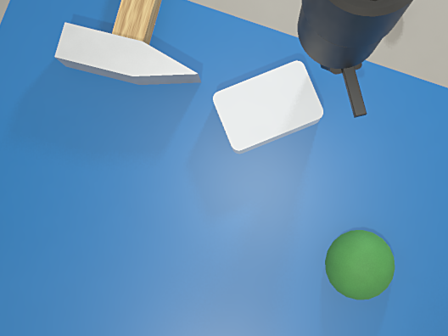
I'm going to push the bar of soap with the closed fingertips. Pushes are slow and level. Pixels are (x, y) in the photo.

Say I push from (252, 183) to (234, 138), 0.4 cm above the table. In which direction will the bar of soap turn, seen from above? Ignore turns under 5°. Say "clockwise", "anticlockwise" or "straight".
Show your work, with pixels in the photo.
In the photo, it goes mostly up.
The center of mass is at (267, 108).
The push's line passes left of the center of mass.
Pushing up, left of the center of mass, turns it clockwise.
Answer: clockwise
